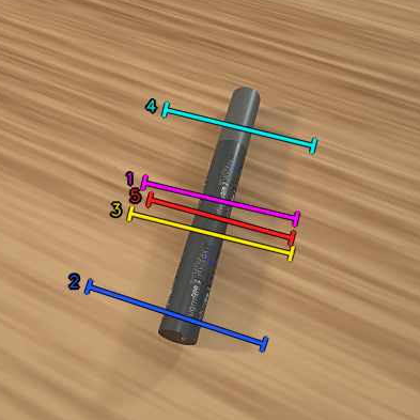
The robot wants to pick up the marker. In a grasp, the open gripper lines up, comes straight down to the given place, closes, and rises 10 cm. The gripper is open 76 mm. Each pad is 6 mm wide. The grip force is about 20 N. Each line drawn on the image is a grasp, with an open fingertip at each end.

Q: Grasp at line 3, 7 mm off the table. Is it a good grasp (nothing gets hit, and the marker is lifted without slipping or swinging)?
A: Yes
